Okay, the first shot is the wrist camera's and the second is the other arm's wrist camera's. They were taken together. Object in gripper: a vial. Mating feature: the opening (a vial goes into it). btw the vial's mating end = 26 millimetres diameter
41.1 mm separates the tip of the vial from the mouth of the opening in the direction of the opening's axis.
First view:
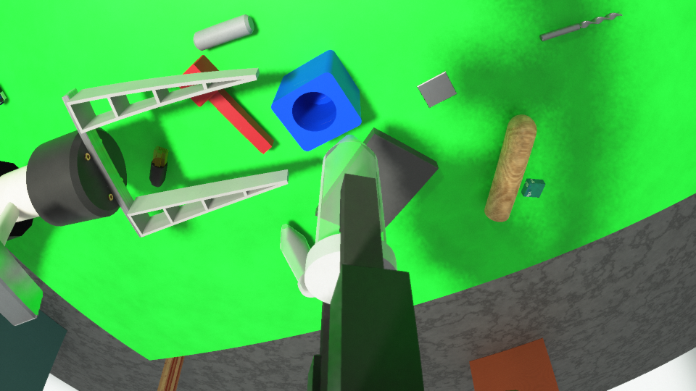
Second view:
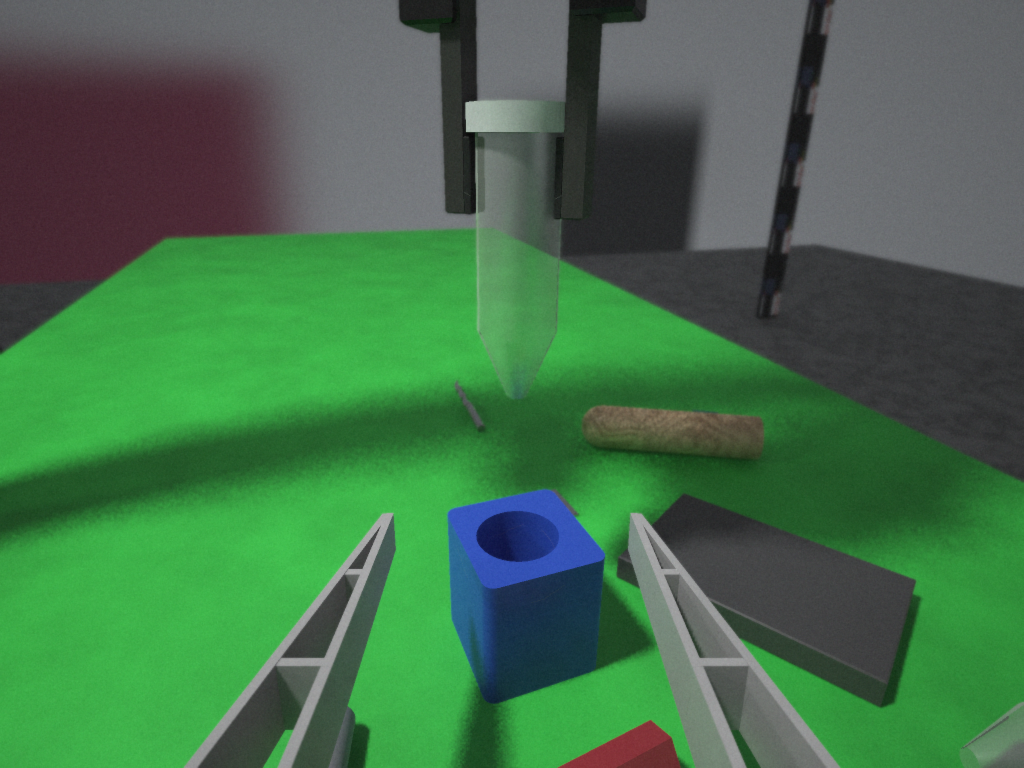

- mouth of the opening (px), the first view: (314, 112)
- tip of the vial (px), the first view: (350, 139)
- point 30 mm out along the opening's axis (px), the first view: (310, 136)
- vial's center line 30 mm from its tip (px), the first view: (350, 173)
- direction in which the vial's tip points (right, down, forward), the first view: [0.00, -0.63, 0.77]
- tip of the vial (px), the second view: (516, 395)
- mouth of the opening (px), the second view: (517, 534)
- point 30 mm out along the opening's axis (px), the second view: (518, 455)
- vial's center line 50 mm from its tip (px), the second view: (518, 248)
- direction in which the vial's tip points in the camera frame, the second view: [-0.01, 0.93, 0.38]
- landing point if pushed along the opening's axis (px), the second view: (515, 497)
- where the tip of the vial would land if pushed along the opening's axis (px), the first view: (349, 105)
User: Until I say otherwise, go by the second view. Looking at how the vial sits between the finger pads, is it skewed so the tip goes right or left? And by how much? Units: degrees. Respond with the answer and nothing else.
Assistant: 0.0°
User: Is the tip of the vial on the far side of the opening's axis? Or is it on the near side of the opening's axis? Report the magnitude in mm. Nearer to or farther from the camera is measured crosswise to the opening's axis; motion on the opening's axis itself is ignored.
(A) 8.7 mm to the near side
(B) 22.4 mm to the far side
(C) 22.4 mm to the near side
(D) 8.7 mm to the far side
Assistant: B
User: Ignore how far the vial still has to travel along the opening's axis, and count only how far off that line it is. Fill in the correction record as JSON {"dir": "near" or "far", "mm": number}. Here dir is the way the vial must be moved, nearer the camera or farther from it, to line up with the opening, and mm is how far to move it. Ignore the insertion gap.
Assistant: {"dir": "near", "mm": 22.4}
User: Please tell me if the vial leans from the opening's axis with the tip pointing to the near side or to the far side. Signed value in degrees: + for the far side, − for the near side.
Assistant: 0.0
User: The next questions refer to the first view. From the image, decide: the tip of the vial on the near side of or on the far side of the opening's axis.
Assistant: near side
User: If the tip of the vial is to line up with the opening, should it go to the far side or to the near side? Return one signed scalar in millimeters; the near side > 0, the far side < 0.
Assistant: -6.3
